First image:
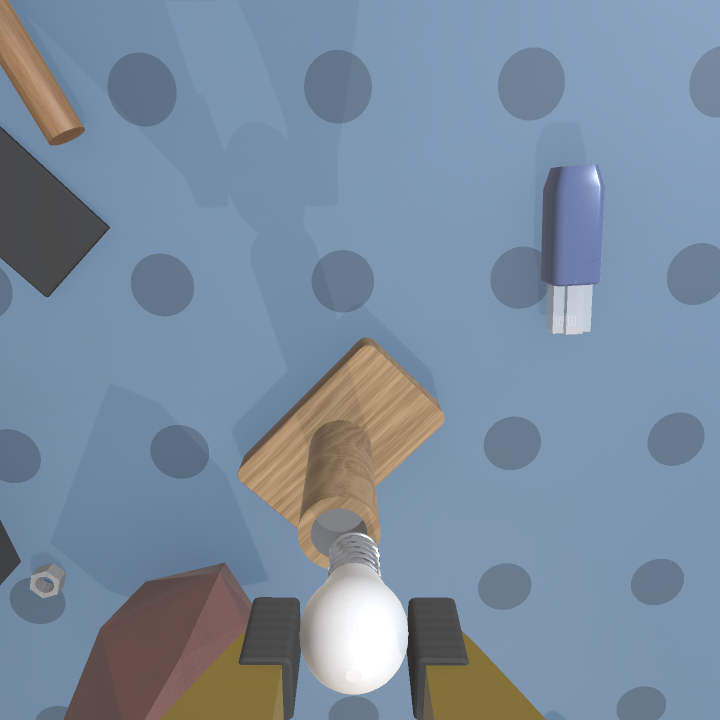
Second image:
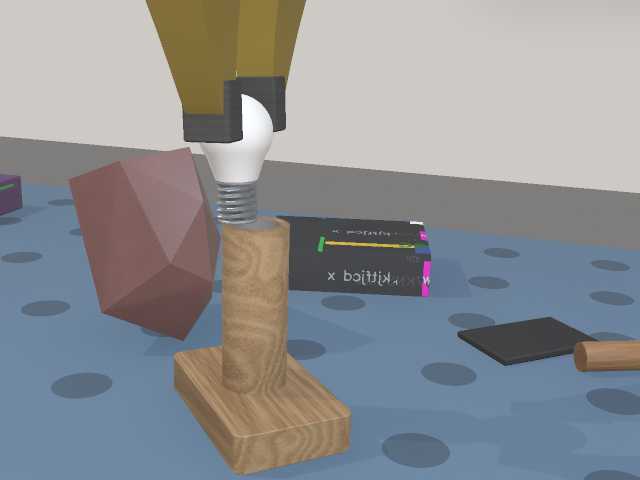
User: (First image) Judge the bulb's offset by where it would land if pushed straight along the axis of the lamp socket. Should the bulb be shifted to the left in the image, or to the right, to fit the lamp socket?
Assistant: It should be shifted to the left.
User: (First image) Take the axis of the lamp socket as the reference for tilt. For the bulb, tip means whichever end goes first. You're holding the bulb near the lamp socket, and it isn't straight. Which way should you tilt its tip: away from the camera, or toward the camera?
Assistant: away
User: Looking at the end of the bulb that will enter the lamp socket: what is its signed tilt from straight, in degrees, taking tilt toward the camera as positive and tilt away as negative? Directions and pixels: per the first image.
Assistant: 3°
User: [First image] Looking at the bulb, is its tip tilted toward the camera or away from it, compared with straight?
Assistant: toward
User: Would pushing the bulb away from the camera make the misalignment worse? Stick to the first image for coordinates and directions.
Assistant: Yes
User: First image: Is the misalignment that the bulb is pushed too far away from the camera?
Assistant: Yes
